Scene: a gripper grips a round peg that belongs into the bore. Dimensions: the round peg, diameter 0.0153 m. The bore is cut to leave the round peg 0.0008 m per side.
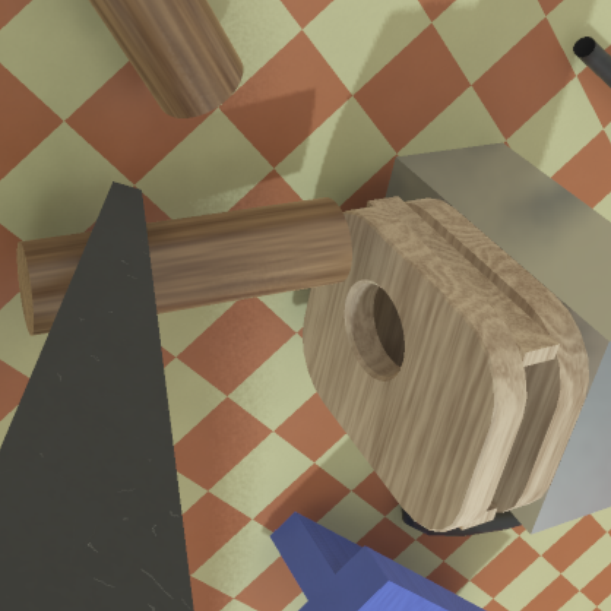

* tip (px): (332,239)
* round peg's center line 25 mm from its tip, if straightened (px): (207,261)
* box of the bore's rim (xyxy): [346, 283, 402, 377]
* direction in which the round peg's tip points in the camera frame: [0.95, -0.11, 0.29]
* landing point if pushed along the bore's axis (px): (363,234)
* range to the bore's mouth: 18.9 cm
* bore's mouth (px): (373,330)
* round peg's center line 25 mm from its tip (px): (199,260)
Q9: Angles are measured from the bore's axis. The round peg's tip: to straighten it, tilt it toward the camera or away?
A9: Away, by 7.5°.
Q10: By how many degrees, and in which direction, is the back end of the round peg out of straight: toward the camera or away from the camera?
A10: 7.5°, away from the camera
